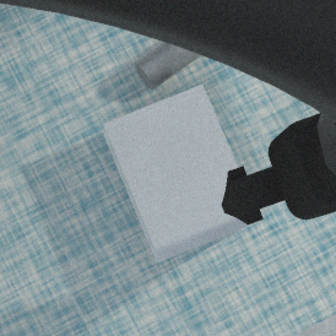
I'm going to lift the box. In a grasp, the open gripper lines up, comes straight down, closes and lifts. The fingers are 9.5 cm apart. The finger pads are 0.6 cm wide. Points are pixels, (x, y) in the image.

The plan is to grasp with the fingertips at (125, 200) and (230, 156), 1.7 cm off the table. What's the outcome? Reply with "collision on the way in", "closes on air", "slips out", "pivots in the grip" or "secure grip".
secure grip
